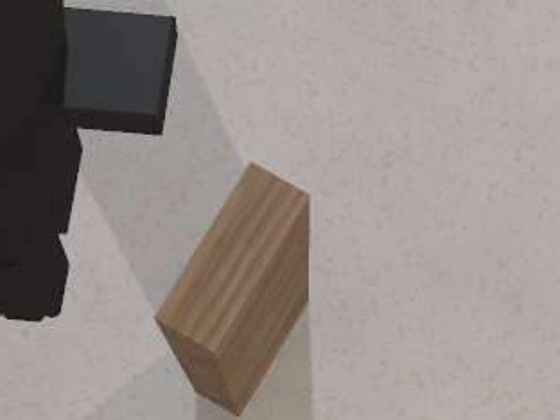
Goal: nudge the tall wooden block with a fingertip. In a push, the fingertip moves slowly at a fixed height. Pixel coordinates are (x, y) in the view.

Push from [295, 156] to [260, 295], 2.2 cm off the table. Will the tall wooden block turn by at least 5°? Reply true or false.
false
